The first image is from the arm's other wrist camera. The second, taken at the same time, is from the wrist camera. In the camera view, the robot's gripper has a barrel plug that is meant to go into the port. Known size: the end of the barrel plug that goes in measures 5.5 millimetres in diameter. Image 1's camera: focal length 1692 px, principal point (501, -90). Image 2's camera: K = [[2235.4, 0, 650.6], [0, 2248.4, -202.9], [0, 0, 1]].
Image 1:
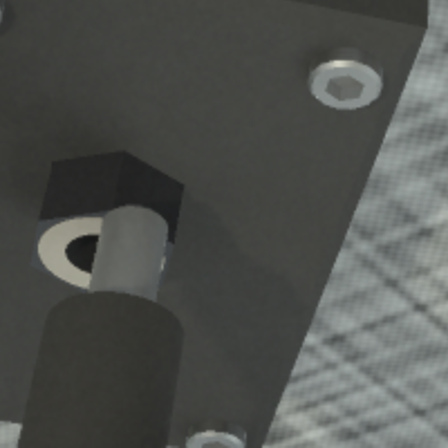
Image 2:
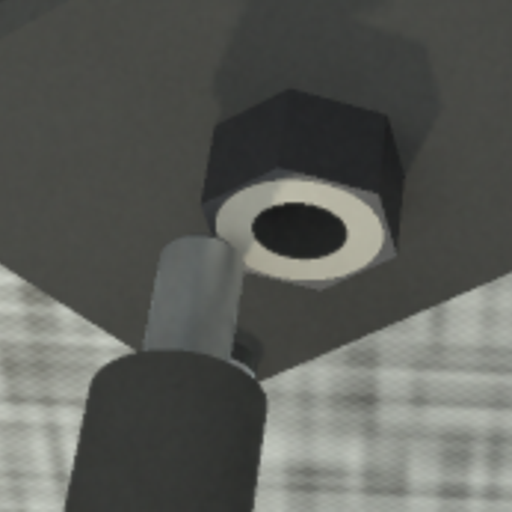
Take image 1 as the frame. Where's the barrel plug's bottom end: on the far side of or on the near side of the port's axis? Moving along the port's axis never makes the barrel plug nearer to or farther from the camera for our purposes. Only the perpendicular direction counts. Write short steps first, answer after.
Image 1: tip at (136, 218), port at (101, 254)
Image 2: tip at (204, 250), port at (299, 230)
Let g be the gap along the axis, d the offset away from image 1's camera, and s the offset to the right in image 1
s ≈ 2.3 mm
In image 1 it looks -3.4 mm out along the axis: 0.83 g + 0.56 d - 0.01 s = -3.4
In image 2 it looks 1.9 mm out along the axis: 0.82 g - 0.43 d - 0.39 s = 1.9
Solving: g = 0.1 mm, d = -6.2 mm
Answer: near side
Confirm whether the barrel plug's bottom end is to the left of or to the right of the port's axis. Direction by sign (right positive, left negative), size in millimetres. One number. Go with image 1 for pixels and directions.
2.3
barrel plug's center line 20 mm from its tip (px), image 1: (95, 433)
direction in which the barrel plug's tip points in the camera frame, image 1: [0.00, -0.69, 0.73]
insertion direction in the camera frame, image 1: [0.00, -0.69, 0.73]
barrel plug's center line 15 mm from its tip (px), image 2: (168, 457)
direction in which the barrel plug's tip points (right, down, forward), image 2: [0.00, -0.69, 0.73]
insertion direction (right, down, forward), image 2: [0.00, -0.69, 0.73]
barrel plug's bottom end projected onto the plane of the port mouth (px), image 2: (204, 249)
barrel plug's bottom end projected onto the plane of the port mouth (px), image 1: (137, 216)
